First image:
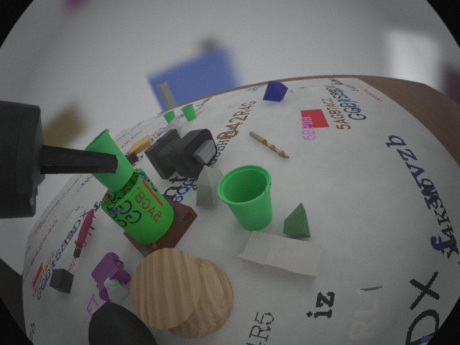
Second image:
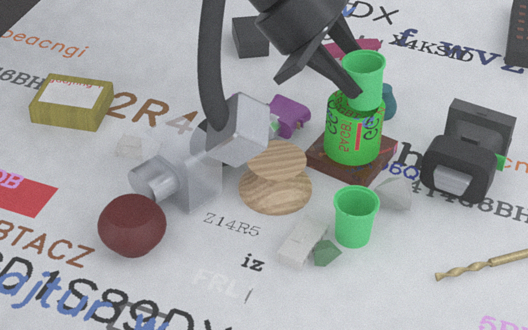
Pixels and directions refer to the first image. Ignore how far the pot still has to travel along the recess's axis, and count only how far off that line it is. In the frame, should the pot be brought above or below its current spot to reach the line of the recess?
Below
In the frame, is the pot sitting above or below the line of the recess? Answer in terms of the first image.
Above
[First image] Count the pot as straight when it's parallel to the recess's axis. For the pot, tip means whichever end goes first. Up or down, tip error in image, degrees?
Up 6°
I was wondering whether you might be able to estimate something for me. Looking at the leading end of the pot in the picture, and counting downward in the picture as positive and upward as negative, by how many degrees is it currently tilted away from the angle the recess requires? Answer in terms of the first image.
-6°
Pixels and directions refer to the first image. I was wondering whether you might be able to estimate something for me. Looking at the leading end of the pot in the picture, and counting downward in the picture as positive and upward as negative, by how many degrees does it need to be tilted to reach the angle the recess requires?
+6°
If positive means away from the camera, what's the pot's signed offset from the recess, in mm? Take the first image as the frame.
+3.2 mm
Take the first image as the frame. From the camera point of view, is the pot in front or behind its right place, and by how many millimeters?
Behind, 3.2 mm
